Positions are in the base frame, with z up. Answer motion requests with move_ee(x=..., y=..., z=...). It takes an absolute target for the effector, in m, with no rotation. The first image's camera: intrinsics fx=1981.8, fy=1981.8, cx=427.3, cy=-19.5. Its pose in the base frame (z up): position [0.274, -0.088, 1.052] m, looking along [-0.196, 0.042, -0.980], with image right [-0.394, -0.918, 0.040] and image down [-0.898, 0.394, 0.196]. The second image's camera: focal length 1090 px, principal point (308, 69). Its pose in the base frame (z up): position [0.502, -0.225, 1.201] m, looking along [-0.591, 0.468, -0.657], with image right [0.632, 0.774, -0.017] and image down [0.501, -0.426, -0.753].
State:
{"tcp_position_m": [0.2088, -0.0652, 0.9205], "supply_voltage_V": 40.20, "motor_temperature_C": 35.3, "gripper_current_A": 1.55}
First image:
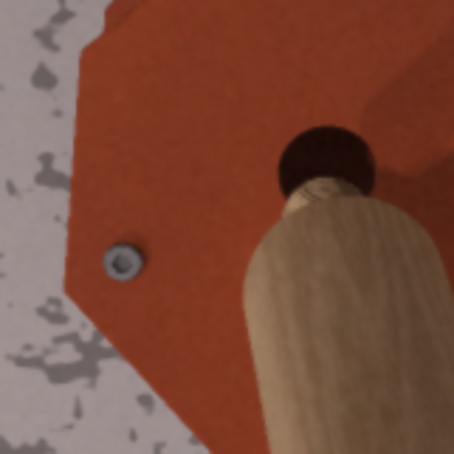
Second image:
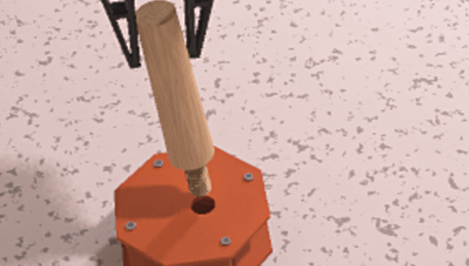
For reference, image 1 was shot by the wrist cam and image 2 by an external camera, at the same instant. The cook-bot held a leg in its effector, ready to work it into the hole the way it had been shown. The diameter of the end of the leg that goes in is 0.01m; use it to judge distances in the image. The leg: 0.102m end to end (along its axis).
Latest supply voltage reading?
40.20 V
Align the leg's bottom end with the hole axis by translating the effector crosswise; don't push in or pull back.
move_ee(x=0.2114, y=-0.0664, z=0.9205)
